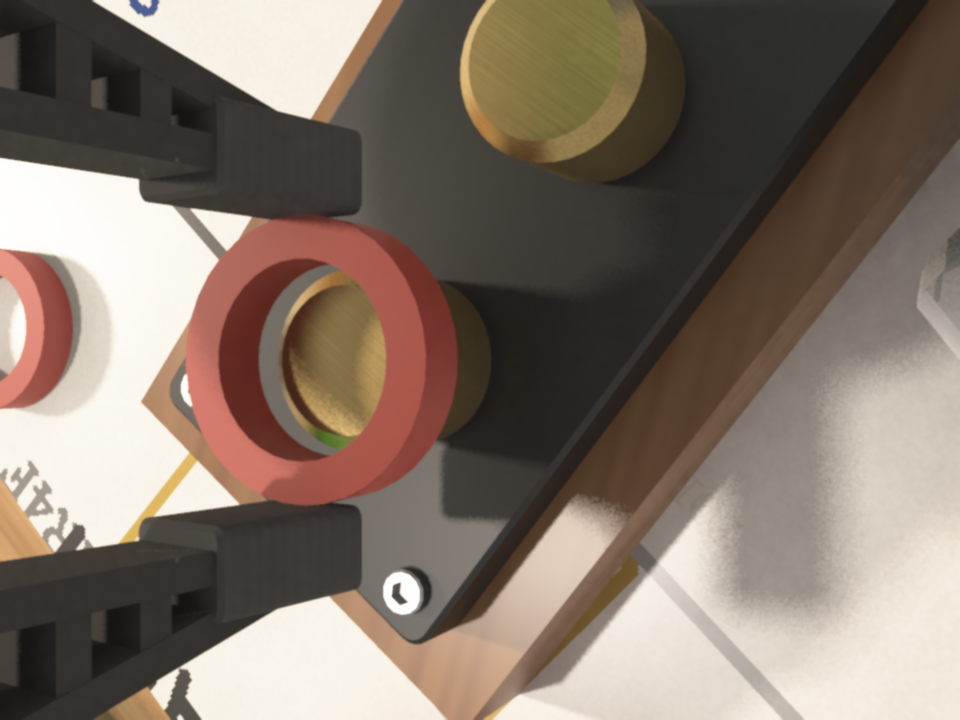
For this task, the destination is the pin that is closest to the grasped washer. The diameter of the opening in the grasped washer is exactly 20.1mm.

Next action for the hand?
It's lined up and straight, so guide it straight on.

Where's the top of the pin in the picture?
[343, 360]

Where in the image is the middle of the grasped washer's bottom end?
[336, 359]

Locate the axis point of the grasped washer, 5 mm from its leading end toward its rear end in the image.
[308, 360]

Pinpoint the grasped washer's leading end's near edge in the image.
[458, 359]

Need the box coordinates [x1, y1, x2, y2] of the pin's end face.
[281, 284, 409, 435]

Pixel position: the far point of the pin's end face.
[281, 360]

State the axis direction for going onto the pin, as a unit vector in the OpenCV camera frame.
[0.44, 0.00, 0.90]

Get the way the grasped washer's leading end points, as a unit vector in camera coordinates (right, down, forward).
[0.44, 0.00, 0.90]

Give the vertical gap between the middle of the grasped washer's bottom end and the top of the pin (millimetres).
1.4 mm

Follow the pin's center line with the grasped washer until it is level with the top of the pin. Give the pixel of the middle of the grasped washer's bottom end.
[344, 359]

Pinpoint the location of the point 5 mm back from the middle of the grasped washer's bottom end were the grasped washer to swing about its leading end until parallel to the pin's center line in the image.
[309, 359]
